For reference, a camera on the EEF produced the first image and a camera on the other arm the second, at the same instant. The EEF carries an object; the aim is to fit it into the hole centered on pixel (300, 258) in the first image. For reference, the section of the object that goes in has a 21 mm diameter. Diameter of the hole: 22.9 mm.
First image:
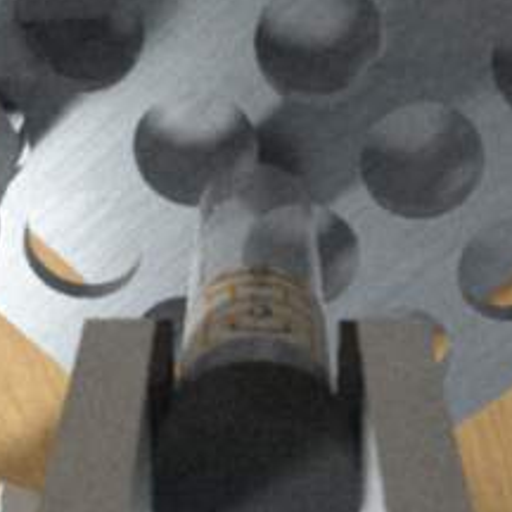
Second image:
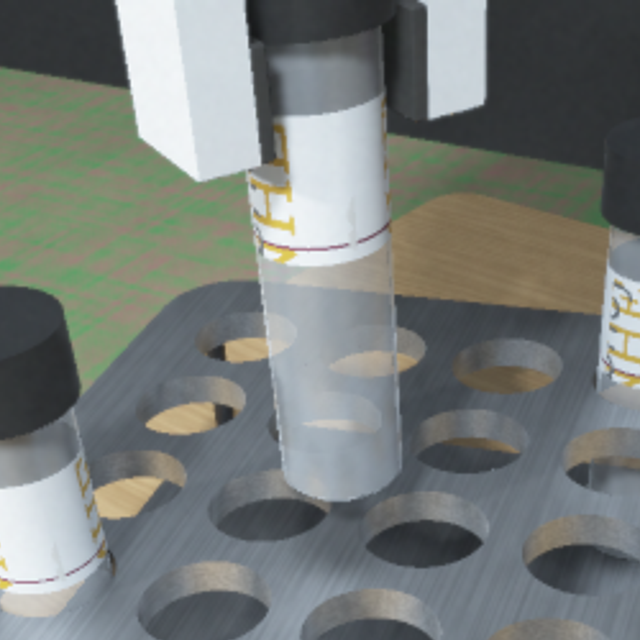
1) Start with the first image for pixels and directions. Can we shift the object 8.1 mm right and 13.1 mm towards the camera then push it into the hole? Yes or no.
No. That move goes the wrong way. Move the object 8.1 mm right and 13.1 mm away from the camera. Then guide it straight in.
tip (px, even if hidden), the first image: [255, 215]
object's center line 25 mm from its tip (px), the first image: [255, 278]
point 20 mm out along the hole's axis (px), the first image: [304, 309]
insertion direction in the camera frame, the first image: [0.00, -0.52, 0.86]
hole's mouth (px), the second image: [423, 528]
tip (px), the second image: [343, 470]
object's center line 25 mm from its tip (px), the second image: [331, 338]
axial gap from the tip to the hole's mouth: 8.2 mm
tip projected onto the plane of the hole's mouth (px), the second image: [346, 509]
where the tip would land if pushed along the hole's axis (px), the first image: [255, 196]

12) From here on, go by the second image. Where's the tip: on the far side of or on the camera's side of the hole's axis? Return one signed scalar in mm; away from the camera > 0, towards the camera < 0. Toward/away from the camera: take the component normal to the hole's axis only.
7.1

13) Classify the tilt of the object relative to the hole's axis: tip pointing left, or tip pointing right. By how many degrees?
1° right
